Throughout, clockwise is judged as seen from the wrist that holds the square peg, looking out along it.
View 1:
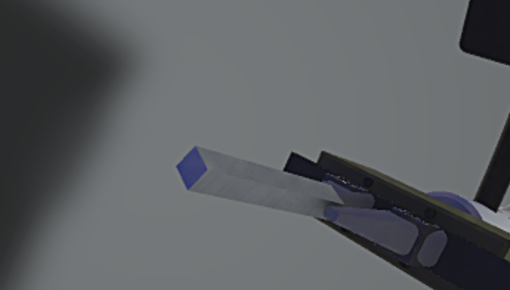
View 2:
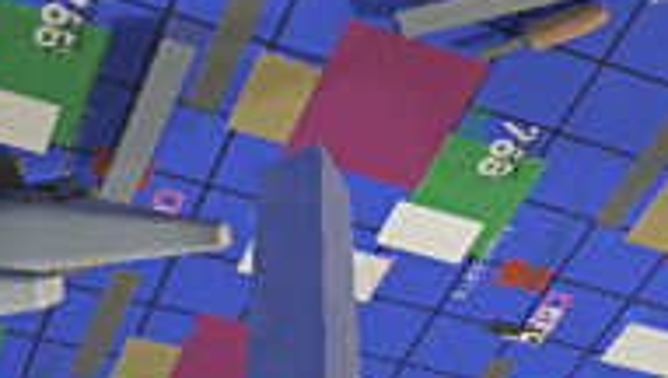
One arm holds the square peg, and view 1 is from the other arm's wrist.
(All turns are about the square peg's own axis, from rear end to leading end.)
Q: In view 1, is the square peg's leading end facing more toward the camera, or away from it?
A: toward
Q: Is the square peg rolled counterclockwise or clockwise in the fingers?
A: counterclockwise
